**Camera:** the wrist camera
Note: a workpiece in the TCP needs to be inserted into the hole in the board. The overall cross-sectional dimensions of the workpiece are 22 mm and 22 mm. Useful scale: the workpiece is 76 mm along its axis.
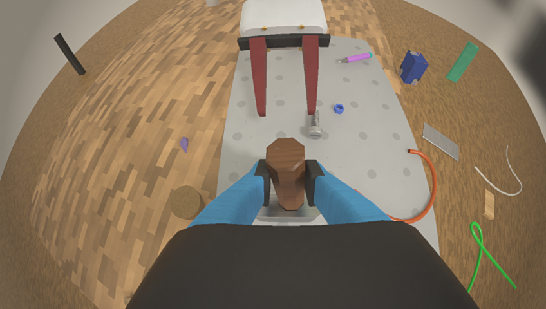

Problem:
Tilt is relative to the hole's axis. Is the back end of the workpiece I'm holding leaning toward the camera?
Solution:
No.
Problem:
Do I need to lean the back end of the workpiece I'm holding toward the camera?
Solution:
Yes.
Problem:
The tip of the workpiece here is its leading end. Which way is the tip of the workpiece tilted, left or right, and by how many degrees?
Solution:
Right, 7 degrees
